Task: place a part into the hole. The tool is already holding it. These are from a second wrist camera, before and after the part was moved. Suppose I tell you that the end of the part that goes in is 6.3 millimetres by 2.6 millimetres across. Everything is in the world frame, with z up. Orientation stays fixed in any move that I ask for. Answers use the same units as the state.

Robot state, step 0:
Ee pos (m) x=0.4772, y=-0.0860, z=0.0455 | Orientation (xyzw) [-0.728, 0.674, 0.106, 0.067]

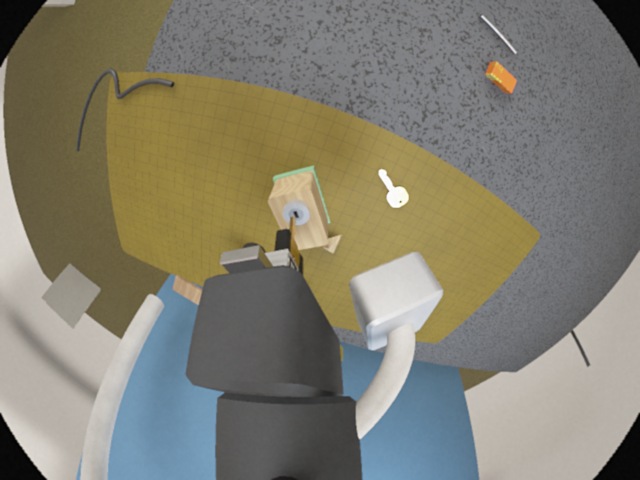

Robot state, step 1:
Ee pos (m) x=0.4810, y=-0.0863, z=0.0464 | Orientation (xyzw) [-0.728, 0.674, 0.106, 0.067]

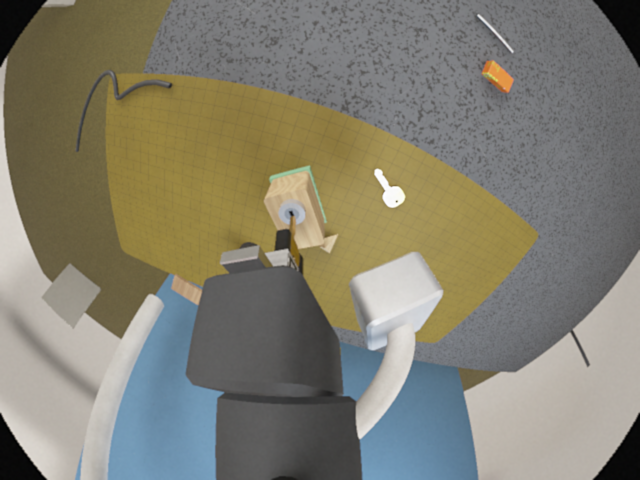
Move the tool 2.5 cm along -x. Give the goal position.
x=0.4560, y=-0.0863, z=0.0464

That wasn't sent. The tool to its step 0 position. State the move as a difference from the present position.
x=-0.0038, y=0.0003, z=-0.0009
